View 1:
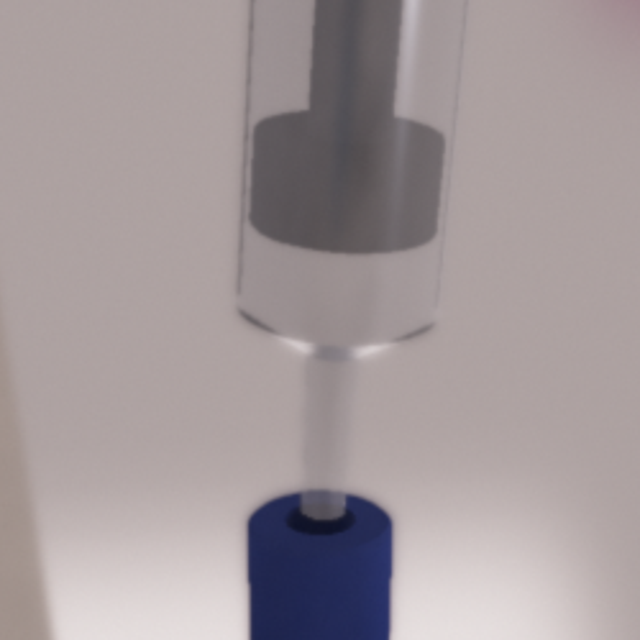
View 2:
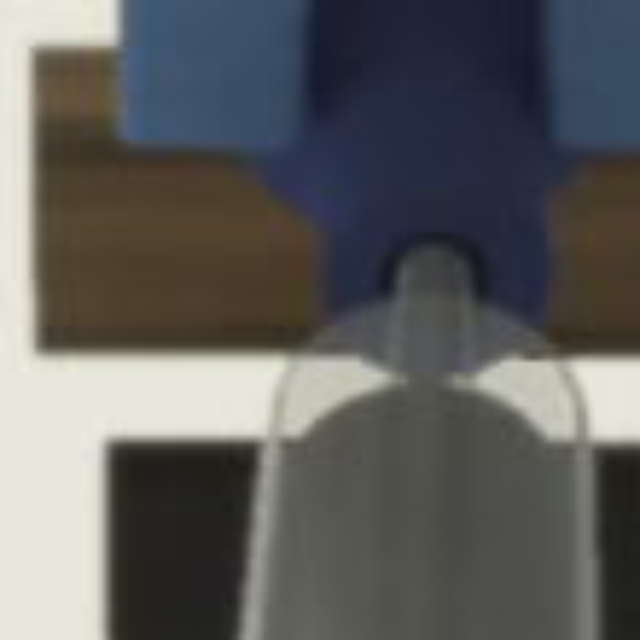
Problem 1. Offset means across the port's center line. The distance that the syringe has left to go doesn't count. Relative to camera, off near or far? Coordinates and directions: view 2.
Near

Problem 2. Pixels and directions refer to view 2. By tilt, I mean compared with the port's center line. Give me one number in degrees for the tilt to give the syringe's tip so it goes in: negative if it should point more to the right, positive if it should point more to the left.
+3°
